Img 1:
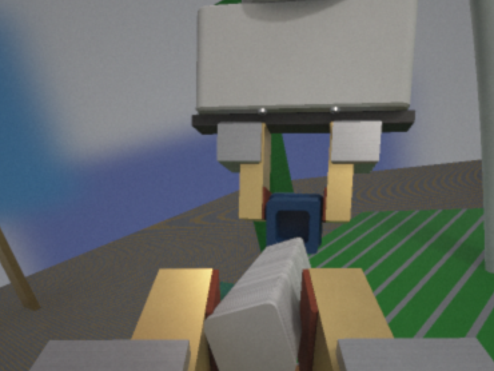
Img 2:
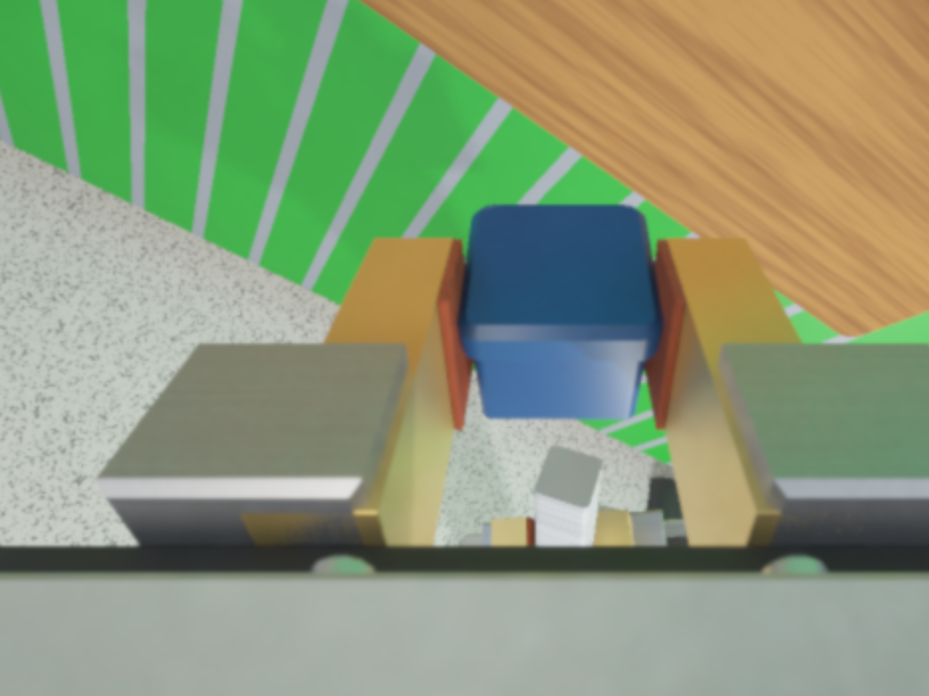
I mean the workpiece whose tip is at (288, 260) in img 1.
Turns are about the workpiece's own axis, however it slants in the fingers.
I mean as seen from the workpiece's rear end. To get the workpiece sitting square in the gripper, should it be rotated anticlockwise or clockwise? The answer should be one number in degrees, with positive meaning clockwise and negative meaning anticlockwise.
18
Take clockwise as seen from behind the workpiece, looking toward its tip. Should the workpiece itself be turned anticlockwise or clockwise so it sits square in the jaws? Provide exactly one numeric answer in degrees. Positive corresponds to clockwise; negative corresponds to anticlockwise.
18
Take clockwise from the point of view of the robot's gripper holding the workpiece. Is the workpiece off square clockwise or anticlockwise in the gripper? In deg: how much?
18 deg anticlockwise
